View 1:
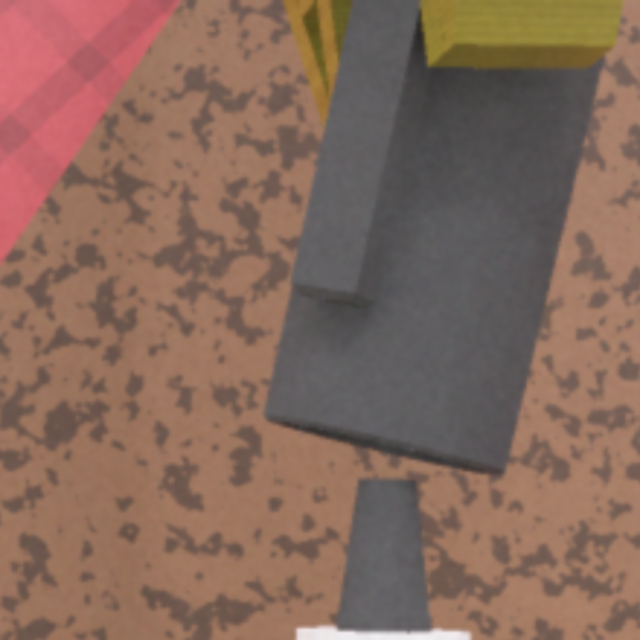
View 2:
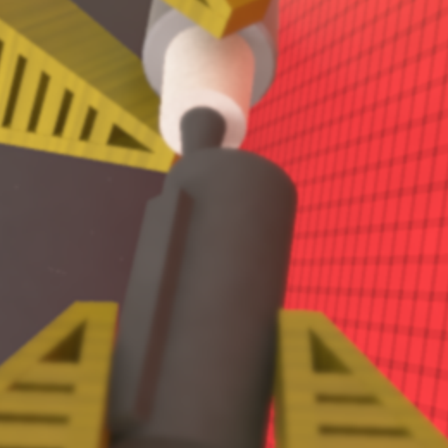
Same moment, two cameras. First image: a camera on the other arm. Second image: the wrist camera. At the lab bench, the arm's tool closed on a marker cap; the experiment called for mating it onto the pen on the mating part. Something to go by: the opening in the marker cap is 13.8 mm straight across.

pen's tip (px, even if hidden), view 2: [197, 172]
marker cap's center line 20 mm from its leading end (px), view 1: [454, 140]
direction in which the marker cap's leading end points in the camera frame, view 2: [0.14, -0.83, 0.54]
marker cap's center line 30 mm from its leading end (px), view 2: [193, 408]
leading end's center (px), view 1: [383, 448]
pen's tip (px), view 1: [387, 479]
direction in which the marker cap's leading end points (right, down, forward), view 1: [-0.23, 0.97, 0.11]
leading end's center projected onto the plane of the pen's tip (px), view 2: [232, 180]
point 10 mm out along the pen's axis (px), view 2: [192, 225]
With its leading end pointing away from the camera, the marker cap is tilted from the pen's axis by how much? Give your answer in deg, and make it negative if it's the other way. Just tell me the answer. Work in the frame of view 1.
1
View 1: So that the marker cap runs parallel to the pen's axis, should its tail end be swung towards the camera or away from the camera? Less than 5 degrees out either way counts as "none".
none
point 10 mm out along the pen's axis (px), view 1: [391, 318]
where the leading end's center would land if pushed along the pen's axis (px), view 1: [382, 482]
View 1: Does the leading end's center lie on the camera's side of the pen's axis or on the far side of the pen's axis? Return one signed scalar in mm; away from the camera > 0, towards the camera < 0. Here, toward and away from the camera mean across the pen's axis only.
4.3
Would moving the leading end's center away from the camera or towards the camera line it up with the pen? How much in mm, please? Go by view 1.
towards, 4.3 mm
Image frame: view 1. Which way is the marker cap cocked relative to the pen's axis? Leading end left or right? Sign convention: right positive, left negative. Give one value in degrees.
-12
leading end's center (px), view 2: [231, 192]
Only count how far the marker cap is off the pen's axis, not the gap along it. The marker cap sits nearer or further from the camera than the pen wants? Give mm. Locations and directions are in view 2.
Further, 0.8 mm.
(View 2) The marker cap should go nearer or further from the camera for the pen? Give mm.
Nearer, 0.8 mm.
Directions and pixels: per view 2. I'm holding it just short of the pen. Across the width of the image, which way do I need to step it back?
To the left.
